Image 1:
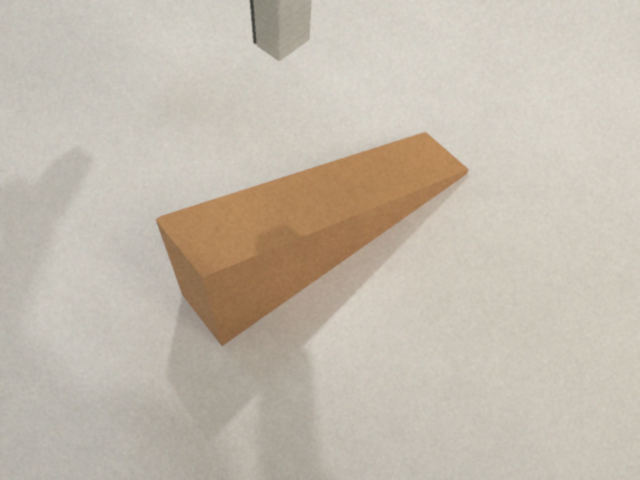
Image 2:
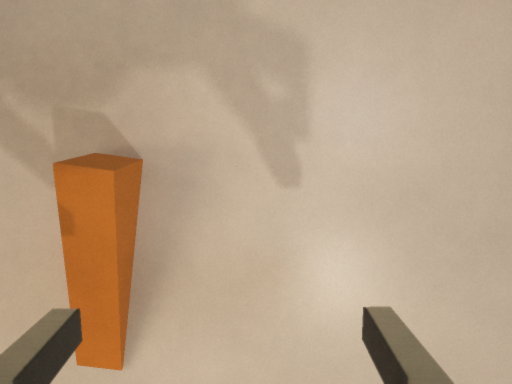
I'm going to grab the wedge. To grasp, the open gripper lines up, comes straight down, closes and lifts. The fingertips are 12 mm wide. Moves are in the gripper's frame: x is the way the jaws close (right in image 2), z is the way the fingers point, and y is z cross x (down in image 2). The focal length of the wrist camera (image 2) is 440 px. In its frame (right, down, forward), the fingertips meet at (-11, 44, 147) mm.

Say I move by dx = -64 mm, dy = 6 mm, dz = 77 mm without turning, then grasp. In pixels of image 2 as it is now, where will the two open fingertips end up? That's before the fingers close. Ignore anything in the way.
(13, 264) and (199, 264)

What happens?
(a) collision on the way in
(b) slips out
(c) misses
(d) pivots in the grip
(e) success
e

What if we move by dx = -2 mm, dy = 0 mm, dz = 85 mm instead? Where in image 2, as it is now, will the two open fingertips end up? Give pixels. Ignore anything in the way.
(139, 248) and (318, 247)

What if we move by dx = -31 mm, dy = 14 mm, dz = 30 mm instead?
(36, 321) and (267, 320)
